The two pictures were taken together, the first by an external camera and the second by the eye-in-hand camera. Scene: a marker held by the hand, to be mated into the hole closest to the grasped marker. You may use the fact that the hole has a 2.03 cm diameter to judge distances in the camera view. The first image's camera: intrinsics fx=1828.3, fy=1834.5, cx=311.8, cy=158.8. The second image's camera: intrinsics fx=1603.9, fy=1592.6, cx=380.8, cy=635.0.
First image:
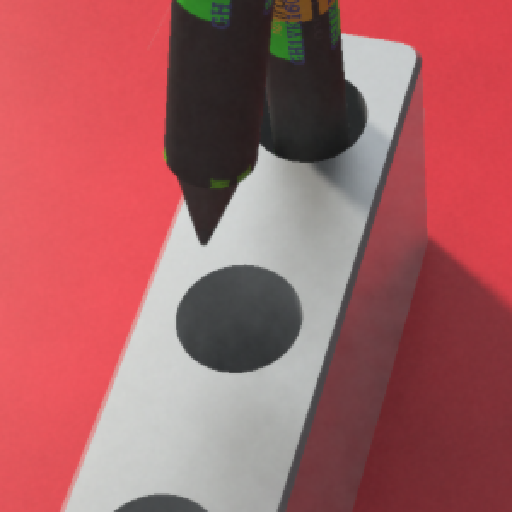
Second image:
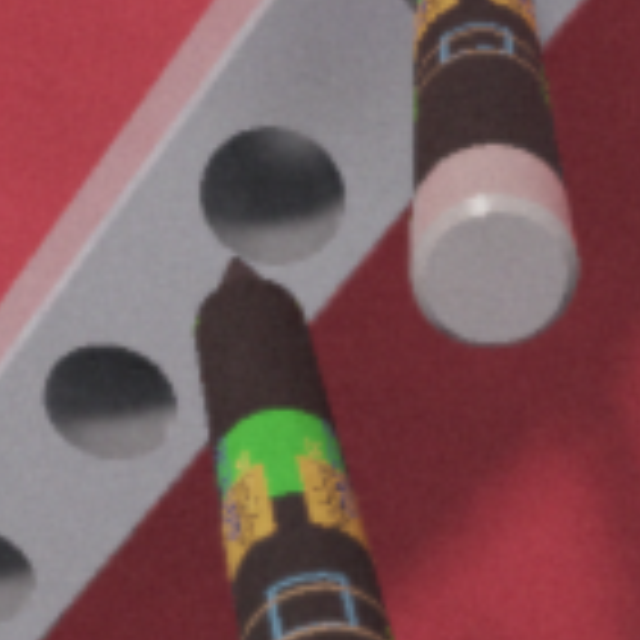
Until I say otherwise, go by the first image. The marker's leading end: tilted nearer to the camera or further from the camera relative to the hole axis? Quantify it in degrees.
3° nearer
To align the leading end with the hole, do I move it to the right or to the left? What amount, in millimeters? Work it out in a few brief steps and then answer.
Leading end at [203, 242], hole at [239, 317]
Gap along the axis ≈ 21.8 mm
Pushed straight in, it lands at [219, 321]
Its miss has a component of 20.2 px to the left
Scale that way ≈ 6.31 px/mm
Offset = 20.2 / 6.31 = 3.2 mm
=> 3.2 mm right
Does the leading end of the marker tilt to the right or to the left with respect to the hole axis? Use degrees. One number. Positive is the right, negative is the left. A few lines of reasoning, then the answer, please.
Leading end at [203, 242]
30 mm back along its center line: [214, 102]
If it were straight, that would be at [178, 115]
The difference has a component of 37.8 px to the right
At about 7.32 px/mm, that's 37.8 / 7.32 = 5.2 mm
Its rear end leans asin(5.2 / 30) = 10° that way, so its leading end points to the left
=> -10
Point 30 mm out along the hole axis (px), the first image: [218, 205]
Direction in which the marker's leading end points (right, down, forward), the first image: [-0.09, 0.67, 0.73]
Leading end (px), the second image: [235, 260]
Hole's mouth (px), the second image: [272, 198]
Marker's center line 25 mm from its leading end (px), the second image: [254, 350]
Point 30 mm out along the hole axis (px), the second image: [255, 294]
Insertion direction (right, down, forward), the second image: [0.02, -0.62, 0.79]
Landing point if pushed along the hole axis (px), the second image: [250, 192]
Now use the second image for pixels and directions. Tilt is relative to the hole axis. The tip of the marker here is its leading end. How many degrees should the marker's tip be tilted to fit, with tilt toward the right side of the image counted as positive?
10°
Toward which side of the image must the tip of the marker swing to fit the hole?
Right
